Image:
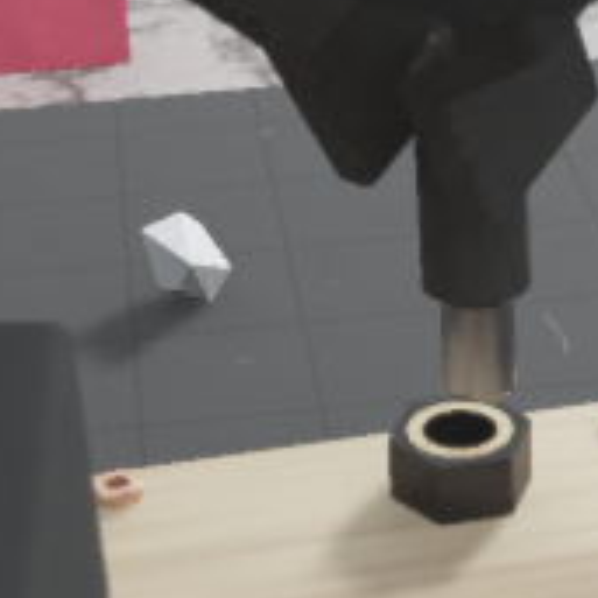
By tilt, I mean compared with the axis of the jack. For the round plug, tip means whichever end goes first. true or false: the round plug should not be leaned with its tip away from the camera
false
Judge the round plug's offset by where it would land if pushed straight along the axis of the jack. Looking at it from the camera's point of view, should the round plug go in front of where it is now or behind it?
behind
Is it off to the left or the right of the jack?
right
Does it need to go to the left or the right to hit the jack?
left
